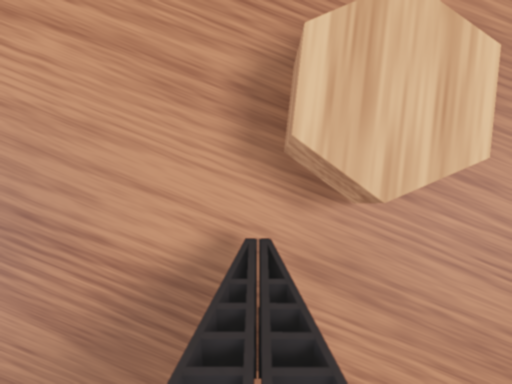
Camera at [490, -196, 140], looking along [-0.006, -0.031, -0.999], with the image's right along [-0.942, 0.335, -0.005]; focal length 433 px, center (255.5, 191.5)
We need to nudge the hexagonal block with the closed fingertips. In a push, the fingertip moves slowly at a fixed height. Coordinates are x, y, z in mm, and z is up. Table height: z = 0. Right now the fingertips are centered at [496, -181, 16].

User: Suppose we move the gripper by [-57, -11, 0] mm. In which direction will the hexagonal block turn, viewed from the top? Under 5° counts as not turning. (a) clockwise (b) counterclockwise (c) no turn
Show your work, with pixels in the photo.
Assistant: The push goes from [258, 262] to [432, 158].
In the photo, it goes mostly right.
The center of mass is at [378, 105].
The push's line passes below the center of mass.
Pushing right, below the center of mass, turns it counterclockwise.
Answer: b
